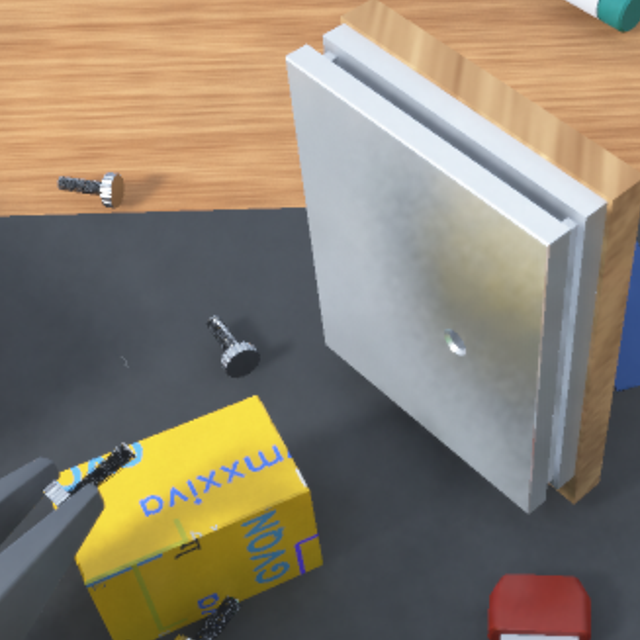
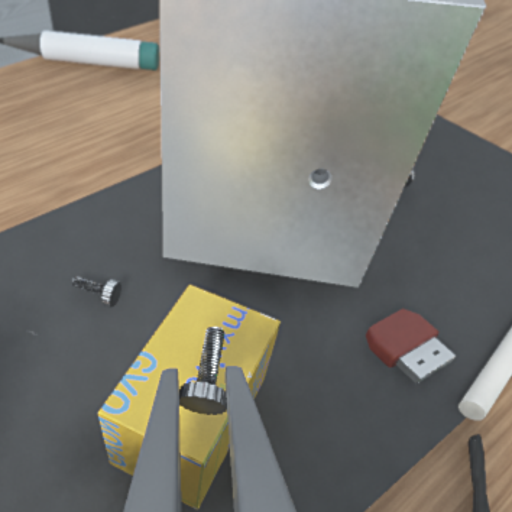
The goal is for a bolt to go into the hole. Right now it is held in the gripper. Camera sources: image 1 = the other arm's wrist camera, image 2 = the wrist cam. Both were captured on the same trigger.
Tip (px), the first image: [129, 449]
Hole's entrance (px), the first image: [454, 341]
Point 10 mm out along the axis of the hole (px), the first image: [426, 363]
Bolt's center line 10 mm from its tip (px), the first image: [96, 478]
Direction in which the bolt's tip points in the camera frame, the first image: [0.69, -0.66, 0.30]
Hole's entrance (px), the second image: [320, 178]
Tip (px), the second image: [215, 331]
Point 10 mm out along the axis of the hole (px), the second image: [319, 195]
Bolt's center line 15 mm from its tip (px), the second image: [205, 384]
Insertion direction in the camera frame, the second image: [0.19, -0.79, 0.58]
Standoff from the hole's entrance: 81 mm
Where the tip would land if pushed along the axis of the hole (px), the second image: [251, 153]
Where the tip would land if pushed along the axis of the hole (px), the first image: [386, 272]

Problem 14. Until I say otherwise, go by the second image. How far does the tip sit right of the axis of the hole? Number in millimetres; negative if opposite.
-25

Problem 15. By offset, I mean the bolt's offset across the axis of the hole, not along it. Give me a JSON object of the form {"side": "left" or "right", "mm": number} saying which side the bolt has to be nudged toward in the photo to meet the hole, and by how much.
{"side": "right", "mm": 25}

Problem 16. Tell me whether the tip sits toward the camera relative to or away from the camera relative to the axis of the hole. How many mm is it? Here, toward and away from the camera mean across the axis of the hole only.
8 mm toward

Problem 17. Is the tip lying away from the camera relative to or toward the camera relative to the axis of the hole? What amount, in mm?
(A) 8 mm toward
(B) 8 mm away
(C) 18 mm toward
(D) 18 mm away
A

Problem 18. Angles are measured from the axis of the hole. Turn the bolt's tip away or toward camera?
away

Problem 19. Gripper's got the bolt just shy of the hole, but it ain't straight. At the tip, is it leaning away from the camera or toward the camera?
Toward

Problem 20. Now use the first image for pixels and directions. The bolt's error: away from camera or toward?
Away from the camera.

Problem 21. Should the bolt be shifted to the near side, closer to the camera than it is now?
Yes
